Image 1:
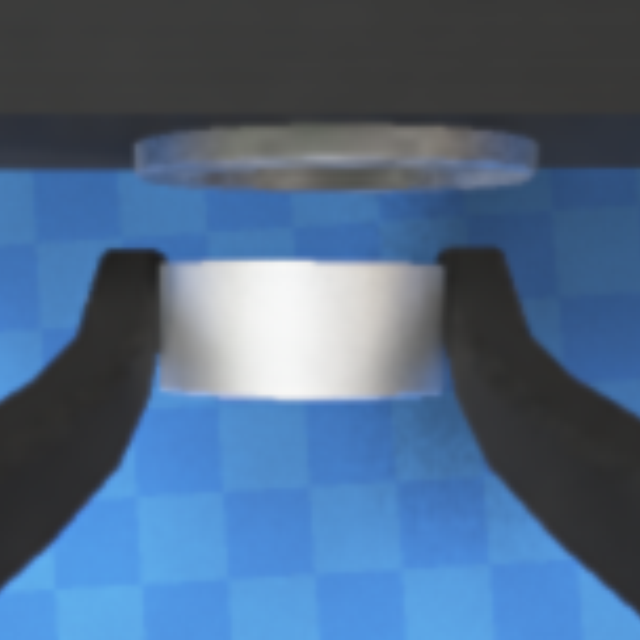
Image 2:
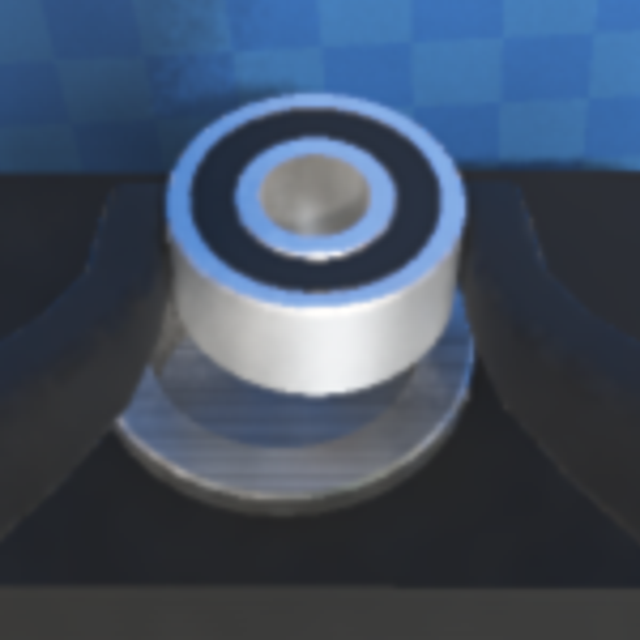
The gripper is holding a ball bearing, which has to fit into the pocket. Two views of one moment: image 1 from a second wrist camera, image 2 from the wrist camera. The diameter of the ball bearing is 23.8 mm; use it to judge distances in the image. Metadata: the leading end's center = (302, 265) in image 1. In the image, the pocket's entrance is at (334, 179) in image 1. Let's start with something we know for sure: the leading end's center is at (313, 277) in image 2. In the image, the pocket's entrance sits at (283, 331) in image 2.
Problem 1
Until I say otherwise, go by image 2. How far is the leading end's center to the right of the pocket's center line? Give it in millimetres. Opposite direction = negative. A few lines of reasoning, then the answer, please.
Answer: Leading end at (313, 277), pocket at (283, 331)
Gap along the axis ≈ 7.2 mm
Pushed straight in, it lands at (313, 330)
Its miss has a component of 30.5 px to the right
Scale that way ≈ 11.38 px/mm
Offset = 30.5 / 11.38 = 2.7 mm
So: 2.7
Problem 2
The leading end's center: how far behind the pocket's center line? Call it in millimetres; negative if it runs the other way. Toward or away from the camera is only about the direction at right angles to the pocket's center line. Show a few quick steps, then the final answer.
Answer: Image 2: leading end at (313, 277), pocket at (283, 331)
Image 1: leading end at (302, 265), pocket at (334, 179)
Let g be the gap along the axis, d the offset away from image 2's camera, and s the offset to the right in image 2
s ≈ 2.7 mm
In image 2 it looks 4.5 mm out along the axis: 0.61 g + 0.79 d - 0.01 s = 4.5
In image 1 it looks 7.2 mm out along the axis: 1.0 g + 0.08 d = 7.2
Solving: g = 7.2 mm, d = 0.2 mm
So: 0.2
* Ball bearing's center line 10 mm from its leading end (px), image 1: (301, 385)
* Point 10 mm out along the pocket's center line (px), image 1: (334, 299)
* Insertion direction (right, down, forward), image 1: [0.00, -1.00, 0.05]
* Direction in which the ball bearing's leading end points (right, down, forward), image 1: [0.01, -1.00, 0.05]
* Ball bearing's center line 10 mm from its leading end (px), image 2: (315, 198)
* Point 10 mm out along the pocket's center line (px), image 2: (281, 258)
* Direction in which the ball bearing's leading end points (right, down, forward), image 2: [0.01, 0.69, 0.73]
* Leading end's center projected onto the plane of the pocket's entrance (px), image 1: (302, 180)
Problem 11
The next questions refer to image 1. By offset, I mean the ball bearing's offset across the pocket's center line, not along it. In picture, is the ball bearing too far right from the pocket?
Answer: No
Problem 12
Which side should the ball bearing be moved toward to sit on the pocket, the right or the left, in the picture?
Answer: right
